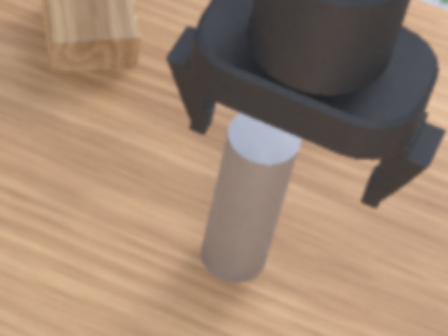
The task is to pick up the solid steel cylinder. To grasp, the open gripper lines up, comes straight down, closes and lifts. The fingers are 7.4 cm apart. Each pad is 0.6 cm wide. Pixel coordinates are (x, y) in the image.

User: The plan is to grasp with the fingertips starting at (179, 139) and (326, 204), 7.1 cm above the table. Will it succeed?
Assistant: Yes
